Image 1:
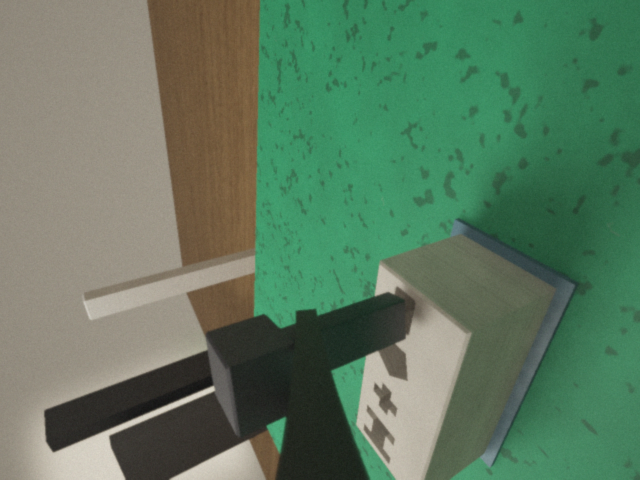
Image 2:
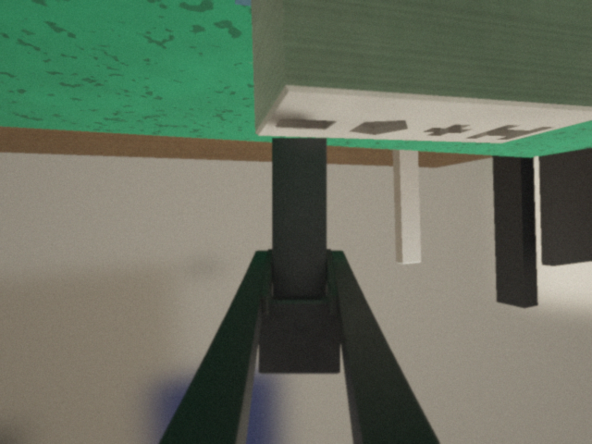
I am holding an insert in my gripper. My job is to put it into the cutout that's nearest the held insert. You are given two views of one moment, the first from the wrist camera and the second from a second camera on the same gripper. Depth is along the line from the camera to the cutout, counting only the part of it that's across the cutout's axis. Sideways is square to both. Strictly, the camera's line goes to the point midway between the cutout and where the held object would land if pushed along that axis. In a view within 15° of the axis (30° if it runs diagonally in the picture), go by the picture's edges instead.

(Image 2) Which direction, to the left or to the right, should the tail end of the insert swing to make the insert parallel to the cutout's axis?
right
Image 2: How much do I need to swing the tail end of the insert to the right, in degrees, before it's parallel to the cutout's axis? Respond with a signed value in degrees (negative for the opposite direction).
2
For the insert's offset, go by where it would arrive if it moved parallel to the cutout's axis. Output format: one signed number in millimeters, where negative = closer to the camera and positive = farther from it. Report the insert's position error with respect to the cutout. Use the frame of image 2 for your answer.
-4.7
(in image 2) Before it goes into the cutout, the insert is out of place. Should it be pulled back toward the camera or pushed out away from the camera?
Pushed out
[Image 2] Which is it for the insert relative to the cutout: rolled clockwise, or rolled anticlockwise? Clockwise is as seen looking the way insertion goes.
anticlockwise
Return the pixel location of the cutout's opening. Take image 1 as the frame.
(401, 310)
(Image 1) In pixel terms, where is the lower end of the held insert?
(396, 315)
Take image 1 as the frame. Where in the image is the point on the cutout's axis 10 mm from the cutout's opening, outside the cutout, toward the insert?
(386, 317)
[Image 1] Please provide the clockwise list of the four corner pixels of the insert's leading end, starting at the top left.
(387, 291), (405, 300), (405, 340), (388, 329)
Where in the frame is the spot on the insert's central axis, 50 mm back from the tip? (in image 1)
(302, 351)
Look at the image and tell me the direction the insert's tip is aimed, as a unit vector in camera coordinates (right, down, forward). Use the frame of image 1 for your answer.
[0.86, -0.20, 0.48]
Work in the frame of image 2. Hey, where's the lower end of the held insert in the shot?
(299, 141)
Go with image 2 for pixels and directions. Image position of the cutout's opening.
(304, 124)
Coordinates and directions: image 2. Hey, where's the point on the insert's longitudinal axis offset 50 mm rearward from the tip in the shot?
(299, 271)
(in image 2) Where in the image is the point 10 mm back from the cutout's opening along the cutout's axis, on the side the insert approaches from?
(305, 149)
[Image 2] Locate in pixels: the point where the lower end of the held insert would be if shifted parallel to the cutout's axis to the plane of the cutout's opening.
(298, 121)
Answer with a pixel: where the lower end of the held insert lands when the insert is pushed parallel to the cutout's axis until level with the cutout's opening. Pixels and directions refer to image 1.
(408, 310)
